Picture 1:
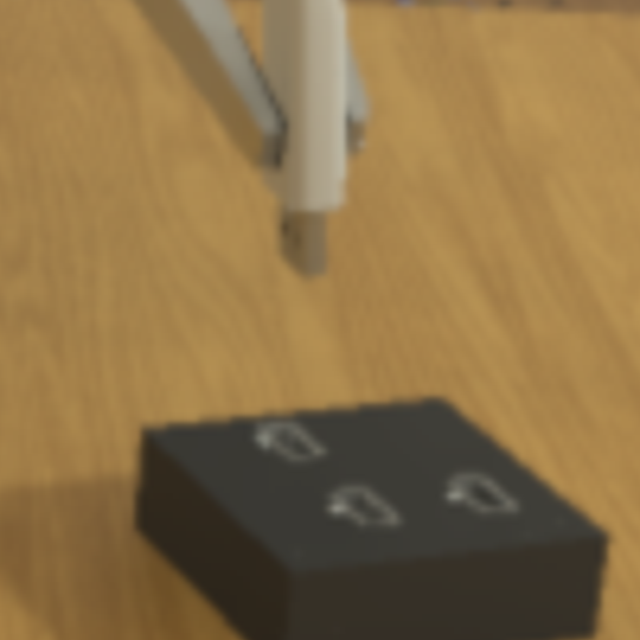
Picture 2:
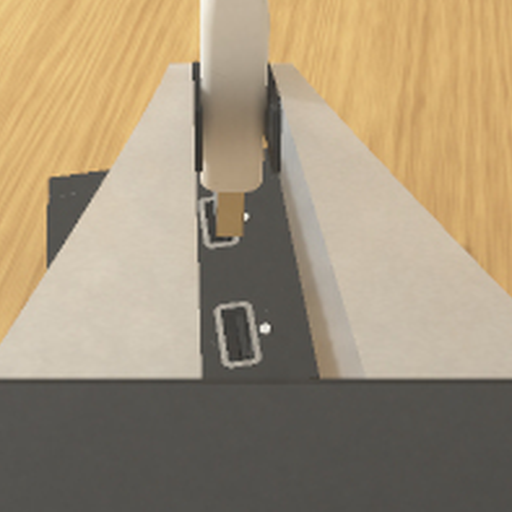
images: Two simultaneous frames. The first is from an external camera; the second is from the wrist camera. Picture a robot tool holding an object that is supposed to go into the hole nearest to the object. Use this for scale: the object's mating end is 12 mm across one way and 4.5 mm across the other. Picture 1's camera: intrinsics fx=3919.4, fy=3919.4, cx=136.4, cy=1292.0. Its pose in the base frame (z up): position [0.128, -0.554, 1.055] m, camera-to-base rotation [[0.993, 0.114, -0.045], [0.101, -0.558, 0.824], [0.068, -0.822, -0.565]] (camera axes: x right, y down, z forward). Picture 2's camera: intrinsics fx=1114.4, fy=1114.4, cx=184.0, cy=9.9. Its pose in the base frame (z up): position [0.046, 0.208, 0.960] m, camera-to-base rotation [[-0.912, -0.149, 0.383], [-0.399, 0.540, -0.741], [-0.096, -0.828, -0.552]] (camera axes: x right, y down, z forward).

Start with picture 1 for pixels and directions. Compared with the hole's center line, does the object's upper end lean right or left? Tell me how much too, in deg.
Left, 5°
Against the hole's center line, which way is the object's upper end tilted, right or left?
Left
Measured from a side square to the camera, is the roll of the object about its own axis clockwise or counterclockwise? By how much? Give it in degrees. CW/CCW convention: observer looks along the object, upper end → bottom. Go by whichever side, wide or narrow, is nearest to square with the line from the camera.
Can't tell exactly from this view: somewhere between 6° counterclockwise and 48° counterclockwise. I'd look again from closer, or from another side.
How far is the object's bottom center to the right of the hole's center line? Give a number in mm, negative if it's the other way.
-1
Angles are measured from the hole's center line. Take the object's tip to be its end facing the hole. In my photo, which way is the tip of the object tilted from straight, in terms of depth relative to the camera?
Away from the camera
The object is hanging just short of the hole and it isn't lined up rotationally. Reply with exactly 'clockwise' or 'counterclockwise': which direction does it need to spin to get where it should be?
counterclockwise
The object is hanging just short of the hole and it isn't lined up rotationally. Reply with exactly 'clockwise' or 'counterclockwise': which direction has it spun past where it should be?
clockwise
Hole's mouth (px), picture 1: [290, 440]
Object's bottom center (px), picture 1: [302, 264]
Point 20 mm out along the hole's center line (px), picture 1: [300, 328]
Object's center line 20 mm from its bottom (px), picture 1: [302, 147]
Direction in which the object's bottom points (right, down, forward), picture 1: [0.02, 0.80, 0.59]
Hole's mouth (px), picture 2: [237, 333]
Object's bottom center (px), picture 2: [228, 211]
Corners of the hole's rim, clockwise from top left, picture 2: [220, 309], [245, 306], [255, 358], [228, 362]
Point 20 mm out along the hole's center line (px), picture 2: [229, 256]
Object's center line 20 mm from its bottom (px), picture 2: [231, 119]
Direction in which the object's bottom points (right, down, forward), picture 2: [0.00, 0.83, 0.55]
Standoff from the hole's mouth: 31 mm
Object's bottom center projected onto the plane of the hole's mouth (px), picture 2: [240, 334]
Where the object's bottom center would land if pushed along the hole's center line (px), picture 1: [285, 439]
